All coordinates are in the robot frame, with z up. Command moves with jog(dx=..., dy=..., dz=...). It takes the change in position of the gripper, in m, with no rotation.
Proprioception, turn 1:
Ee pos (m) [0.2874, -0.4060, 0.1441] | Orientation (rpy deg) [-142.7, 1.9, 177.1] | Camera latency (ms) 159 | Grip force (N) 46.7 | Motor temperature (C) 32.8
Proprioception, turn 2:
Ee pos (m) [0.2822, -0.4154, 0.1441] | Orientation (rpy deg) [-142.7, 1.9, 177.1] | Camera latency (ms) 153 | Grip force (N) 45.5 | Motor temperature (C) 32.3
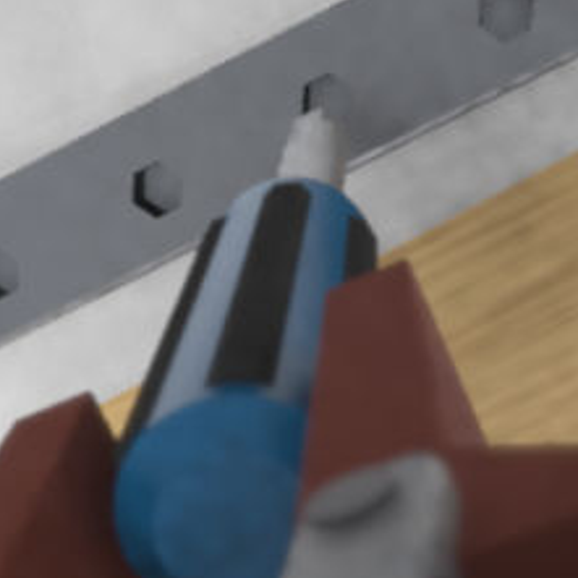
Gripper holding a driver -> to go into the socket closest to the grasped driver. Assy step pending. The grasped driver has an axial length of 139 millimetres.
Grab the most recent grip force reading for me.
45.5 N

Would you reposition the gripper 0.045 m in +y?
jog(dx=0.0000, dy=0.0450, dz=0.0000)
